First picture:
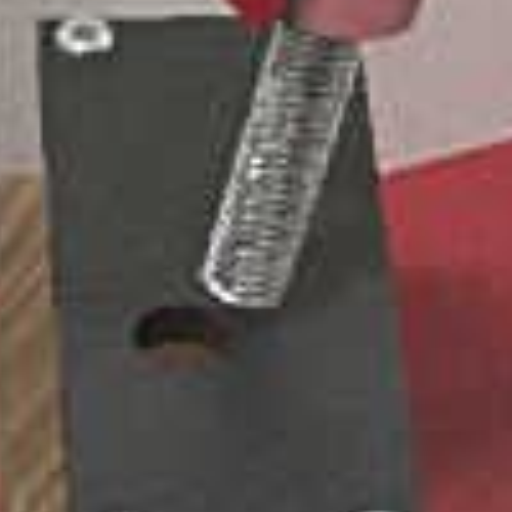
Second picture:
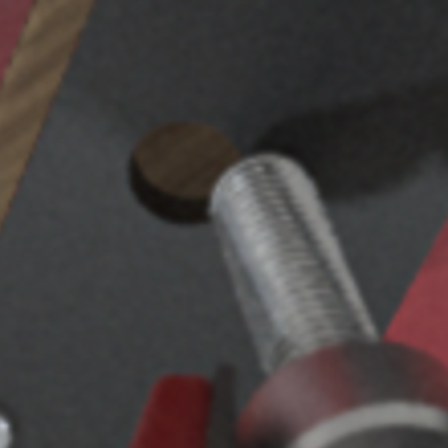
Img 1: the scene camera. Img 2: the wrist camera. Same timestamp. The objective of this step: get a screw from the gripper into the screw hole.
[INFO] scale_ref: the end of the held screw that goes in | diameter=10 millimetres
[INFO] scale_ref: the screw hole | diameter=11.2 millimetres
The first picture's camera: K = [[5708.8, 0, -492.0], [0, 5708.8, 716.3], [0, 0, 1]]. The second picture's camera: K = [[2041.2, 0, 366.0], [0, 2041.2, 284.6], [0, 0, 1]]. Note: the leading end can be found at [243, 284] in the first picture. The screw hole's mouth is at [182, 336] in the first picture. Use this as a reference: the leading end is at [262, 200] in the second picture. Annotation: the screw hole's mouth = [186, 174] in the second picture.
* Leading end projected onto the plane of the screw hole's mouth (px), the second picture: [264, 175]
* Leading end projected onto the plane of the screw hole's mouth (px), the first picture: [240, 318]
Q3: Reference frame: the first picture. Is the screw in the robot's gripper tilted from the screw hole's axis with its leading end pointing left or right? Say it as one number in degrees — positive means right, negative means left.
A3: -11
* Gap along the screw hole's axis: 5 mm
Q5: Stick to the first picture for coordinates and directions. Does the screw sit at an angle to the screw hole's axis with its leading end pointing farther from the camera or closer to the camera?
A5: Closer
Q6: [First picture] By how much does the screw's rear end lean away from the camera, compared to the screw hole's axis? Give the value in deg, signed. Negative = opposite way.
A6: 6
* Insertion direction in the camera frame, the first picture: [0.04, 0.71, 0.70]
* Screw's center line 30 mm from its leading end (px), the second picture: [327, 373]
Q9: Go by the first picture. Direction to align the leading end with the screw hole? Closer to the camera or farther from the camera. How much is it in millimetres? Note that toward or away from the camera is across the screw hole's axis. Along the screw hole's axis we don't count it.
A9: Closer, 4 mm
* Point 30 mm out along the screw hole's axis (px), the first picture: [194, 130]
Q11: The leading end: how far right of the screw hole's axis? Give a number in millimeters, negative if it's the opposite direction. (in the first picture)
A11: 7
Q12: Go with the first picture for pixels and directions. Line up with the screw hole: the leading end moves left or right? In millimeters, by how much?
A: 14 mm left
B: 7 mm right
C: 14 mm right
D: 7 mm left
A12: D
